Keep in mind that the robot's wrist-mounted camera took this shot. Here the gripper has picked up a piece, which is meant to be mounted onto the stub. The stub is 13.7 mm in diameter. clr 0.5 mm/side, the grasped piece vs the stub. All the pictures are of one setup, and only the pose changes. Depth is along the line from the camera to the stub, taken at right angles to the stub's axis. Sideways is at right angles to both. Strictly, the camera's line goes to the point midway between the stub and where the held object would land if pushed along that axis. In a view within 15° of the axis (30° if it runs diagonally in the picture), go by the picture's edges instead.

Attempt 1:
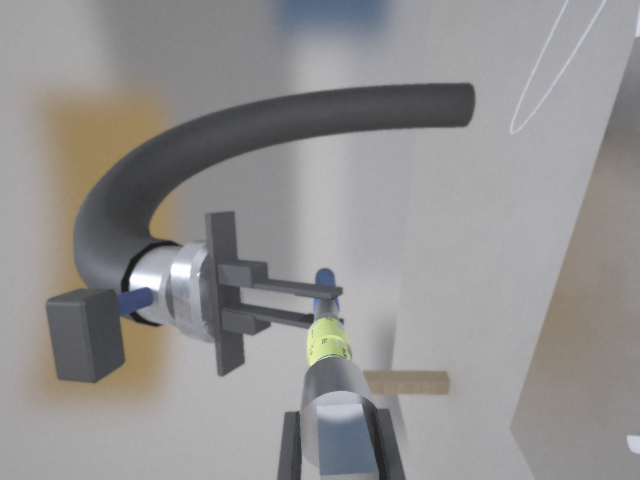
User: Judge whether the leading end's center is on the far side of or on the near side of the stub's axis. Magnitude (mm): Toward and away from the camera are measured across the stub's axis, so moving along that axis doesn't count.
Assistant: 0.1 mm to the near side
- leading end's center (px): (327, 336)
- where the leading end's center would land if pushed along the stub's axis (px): (326, 324)
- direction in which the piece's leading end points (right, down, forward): [-0.03, -0.13, 0.99]

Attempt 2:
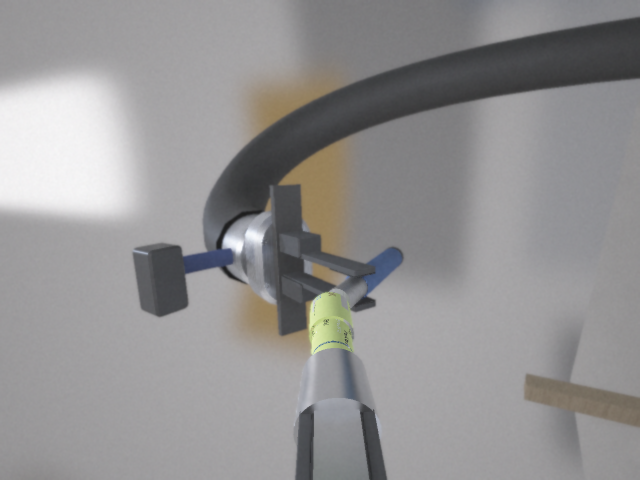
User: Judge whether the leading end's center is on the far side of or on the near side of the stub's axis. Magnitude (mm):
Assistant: 2.4 mm to the near side
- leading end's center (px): (330, 309)
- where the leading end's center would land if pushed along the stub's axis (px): (341, 300)
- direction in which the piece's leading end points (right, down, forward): [0.00, -0.32, 0.95]

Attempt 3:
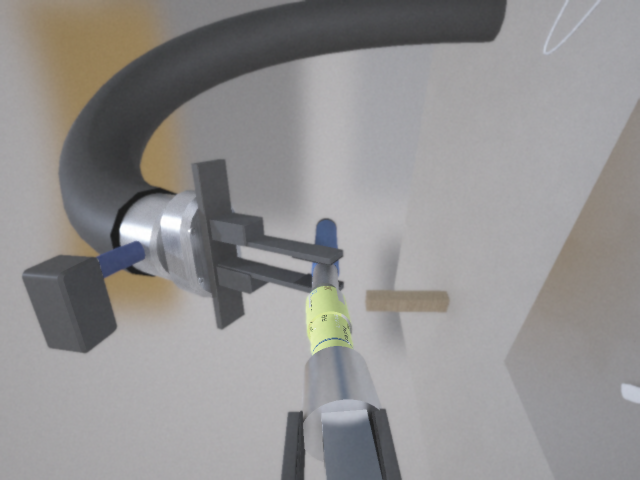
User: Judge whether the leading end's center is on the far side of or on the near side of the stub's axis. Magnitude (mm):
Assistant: 0.1 mm to the near side
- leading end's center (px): (325, 303)
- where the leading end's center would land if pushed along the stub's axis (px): (325, 295)
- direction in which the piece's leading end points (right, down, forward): [-0.06, -0.37, 0.93]

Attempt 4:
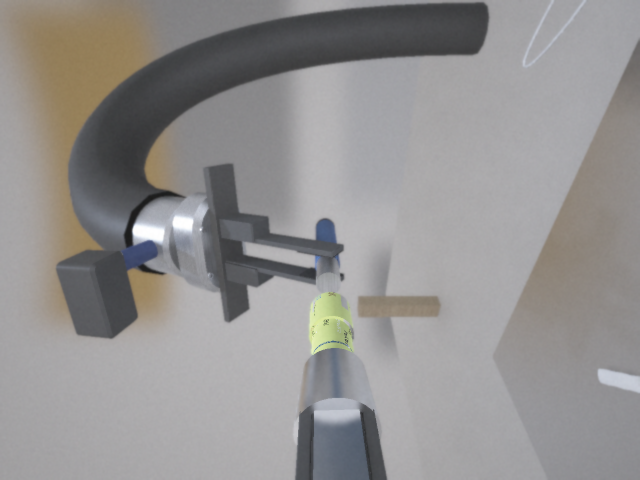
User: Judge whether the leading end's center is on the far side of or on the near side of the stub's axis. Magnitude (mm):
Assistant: 0.0 mm
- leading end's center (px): (330, 309)
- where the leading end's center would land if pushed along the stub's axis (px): (328, 283)
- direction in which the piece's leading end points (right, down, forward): [0.00, -0.32, 0.95]
